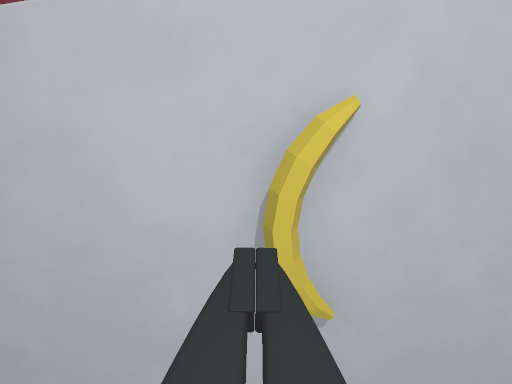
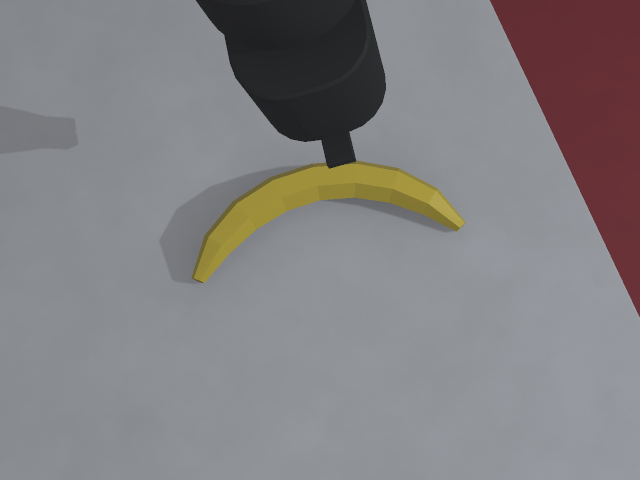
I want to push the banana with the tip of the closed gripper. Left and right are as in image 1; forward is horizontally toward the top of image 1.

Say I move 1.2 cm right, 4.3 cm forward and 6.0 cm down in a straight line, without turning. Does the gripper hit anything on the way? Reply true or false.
false
